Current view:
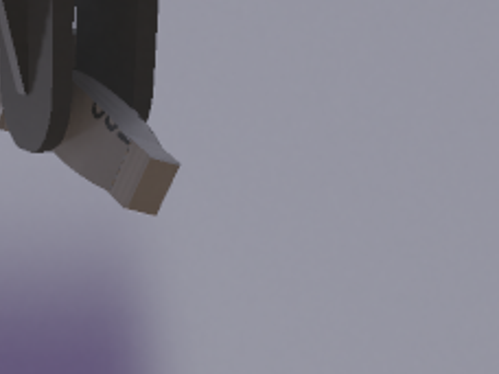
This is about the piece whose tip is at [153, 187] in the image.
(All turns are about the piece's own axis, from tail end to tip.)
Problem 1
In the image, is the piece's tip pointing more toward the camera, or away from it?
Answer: toward
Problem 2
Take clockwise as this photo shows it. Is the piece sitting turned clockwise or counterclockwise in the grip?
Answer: clockwise
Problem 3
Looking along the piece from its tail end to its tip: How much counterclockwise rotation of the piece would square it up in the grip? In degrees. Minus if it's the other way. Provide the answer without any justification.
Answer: -19
